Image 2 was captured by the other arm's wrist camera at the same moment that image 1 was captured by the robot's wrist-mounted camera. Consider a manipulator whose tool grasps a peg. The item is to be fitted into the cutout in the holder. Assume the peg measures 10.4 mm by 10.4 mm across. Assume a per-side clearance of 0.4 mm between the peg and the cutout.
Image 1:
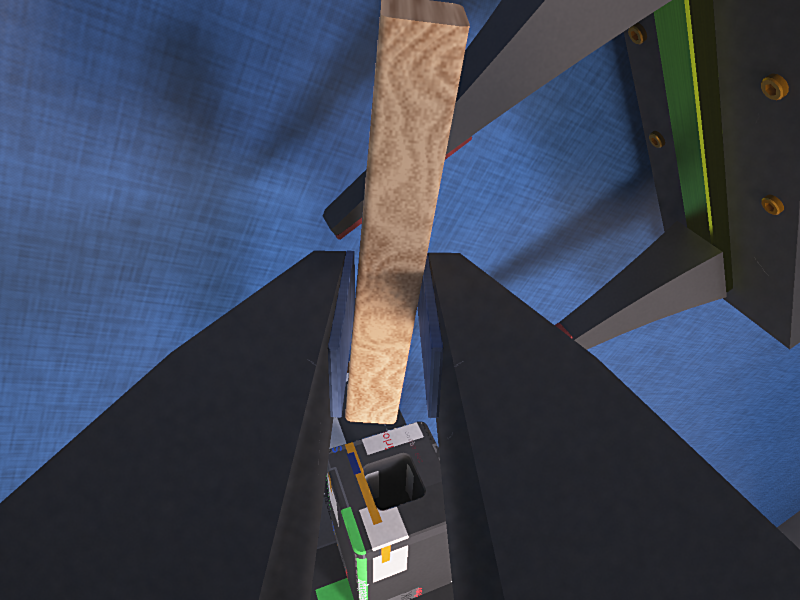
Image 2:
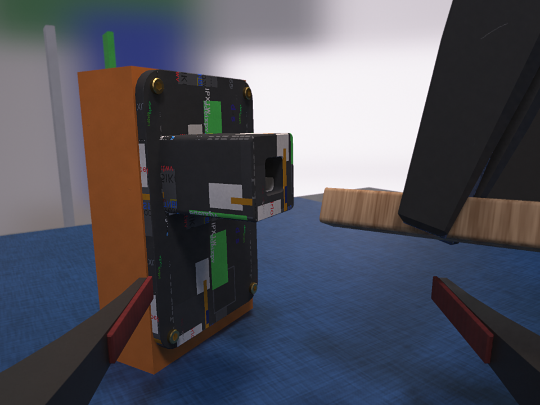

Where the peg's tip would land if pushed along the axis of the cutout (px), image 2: [278, 203]
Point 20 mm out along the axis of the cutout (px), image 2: [334, 178]
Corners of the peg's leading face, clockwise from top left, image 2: [324, 186], [340, 194], [334, 227], [318, 221]
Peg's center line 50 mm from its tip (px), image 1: [399, 192]
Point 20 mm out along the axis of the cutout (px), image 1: [395, 427]
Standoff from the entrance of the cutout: 18 mm
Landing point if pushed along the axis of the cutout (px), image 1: [372, 449]
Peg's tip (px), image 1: [371, 402]
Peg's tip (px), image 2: [330, 207]
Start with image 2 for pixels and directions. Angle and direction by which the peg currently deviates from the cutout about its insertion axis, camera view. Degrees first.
21° clockwise
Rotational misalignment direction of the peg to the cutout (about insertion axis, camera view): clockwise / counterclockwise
clockwise
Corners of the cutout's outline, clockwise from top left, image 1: [361, 467], [407, 452], [426, 494], [378, 511]
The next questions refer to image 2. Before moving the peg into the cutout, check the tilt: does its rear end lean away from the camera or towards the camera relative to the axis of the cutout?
Towards
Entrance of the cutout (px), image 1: [393, 480]
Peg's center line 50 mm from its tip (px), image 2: [519, 225]
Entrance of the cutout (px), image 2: [275, 175]
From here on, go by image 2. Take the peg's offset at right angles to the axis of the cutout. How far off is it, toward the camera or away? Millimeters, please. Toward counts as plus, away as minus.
-3 mm
